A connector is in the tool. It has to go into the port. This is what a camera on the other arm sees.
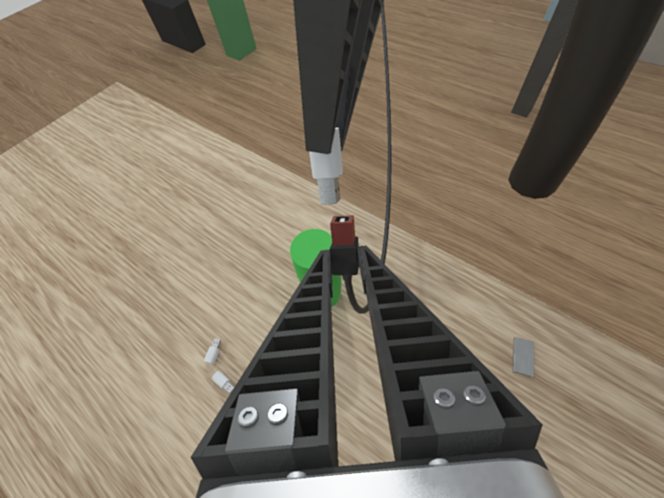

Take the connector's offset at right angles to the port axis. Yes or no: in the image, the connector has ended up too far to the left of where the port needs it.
Yes

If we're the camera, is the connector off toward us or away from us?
toward us

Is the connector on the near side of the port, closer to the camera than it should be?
Yes
